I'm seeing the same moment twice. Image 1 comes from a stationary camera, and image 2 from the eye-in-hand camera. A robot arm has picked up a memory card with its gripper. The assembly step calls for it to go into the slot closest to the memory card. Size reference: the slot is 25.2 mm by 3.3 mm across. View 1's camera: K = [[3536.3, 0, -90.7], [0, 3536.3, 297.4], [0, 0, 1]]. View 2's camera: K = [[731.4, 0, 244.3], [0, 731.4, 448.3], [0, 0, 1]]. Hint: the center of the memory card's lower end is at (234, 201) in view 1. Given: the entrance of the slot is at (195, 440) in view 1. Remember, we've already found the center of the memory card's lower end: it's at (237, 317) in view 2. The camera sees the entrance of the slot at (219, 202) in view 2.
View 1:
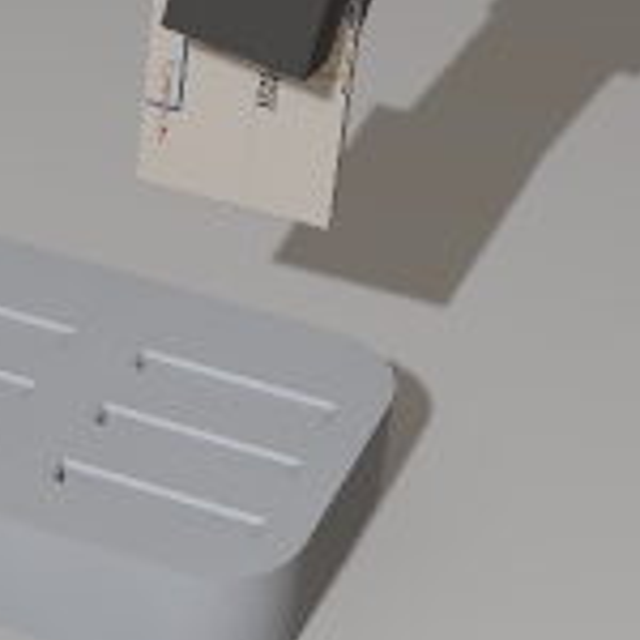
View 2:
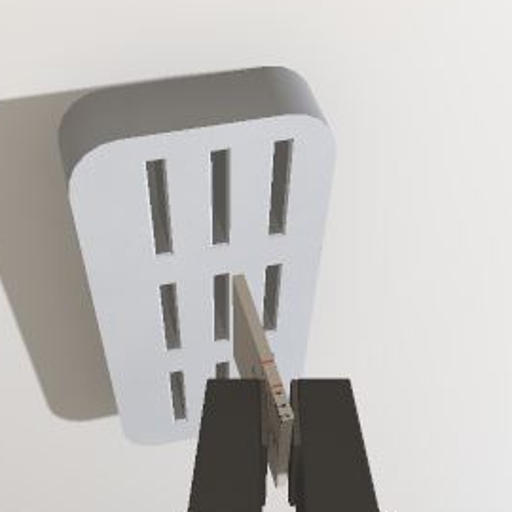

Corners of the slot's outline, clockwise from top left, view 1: (105, 405), (297, 462), (288, 476), (95, 419)
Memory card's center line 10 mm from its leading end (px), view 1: (242, 128)
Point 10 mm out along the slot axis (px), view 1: (203, 373)
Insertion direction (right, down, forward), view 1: [-0.05, 0.83, 0.55]
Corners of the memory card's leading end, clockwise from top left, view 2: (231, 275), (243, 272), (243, 354), (233, 356)
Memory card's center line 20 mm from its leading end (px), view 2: (265, 400)
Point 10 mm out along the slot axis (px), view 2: (231, 234)
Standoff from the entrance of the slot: 32.3 mm
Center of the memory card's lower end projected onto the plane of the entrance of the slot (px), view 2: (200, 205)
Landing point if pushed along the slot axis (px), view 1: (208, 422)

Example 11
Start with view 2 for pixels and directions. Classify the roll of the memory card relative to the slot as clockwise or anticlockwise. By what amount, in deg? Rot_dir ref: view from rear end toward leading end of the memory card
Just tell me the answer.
1 degree anticlockwise

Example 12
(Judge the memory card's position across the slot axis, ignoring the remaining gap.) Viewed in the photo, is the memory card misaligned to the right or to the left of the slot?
Left

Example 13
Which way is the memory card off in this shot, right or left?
It's off to the left.

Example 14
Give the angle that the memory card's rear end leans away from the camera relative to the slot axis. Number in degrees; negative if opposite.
0

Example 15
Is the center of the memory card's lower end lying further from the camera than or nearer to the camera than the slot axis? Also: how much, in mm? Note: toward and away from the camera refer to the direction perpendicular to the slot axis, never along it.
1.1 mm nearer
